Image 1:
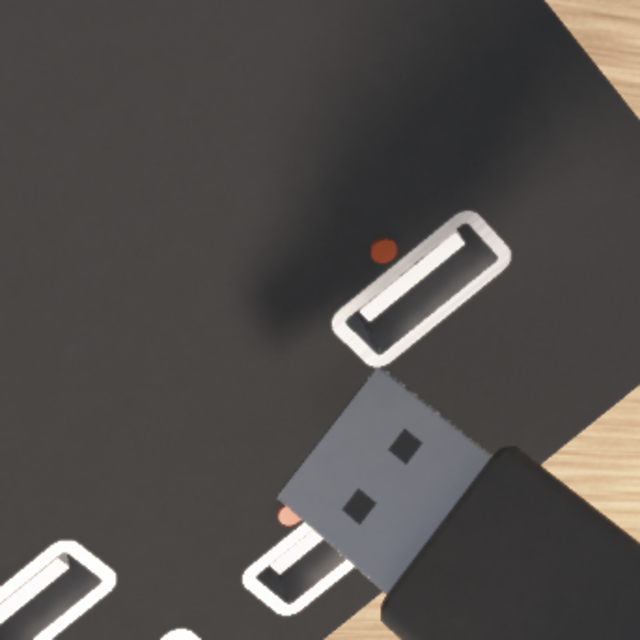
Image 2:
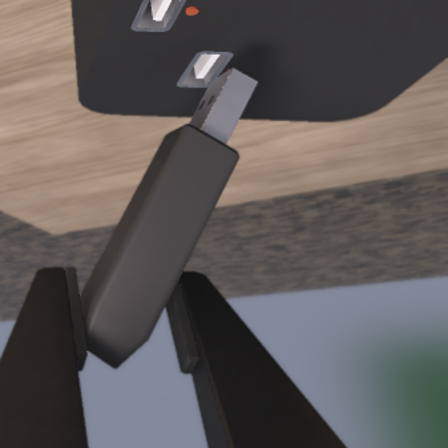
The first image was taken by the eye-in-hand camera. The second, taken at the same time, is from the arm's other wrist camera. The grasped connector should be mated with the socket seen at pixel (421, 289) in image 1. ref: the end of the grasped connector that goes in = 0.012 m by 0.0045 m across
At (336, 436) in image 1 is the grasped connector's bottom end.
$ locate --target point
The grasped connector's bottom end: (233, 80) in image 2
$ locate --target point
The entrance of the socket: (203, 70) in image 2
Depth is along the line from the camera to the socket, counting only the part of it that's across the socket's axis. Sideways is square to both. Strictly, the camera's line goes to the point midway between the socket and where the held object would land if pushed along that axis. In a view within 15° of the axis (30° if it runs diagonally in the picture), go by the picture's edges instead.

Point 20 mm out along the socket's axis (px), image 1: (506, 443)
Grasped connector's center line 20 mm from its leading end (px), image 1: (544, 609)
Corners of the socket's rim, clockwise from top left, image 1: (342, 321), (465, 220), (500, 258), (378, 356)
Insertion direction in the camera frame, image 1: [-0.27, -0.41, 0.87]
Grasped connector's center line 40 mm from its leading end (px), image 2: (120, 299)
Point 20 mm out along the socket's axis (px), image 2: (223, 173)
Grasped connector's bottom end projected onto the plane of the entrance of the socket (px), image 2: (225, 40)
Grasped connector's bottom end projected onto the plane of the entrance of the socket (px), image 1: (312, 377)

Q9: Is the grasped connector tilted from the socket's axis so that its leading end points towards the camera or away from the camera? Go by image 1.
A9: Towards

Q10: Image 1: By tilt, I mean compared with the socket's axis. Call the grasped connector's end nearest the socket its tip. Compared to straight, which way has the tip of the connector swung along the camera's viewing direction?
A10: Toward the camera

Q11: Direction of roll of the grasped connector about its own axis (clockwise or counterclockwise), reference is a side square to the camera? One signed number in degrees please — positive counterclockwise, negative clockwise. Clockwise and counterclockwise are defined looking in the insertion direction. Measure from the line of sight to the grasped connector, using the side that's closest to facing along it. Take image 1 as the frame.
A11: +2

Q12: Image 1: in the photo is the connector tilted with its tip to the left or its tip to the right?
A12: left

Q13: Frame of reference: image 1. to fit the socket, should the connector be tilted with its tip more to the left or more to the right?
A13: right

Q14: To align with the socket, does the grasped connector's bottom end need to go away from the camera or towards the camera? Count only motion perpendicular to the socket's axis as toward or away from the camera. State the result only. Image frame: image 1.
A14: Towards

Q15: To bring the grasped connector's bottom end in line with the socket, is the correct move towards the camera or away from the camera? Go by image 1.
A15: Towards

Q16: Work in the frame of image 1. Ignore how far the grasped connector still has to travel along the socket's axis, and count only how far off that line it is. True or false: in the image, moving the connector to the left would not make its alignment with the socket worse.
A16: False

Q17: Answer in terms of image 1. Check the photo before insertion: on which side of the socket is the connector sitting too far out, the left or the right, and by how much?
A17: The left, 11 mm

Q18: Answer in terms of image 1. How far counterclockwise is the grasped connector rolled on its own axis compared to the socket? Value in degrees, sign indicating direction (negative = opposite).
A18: 0
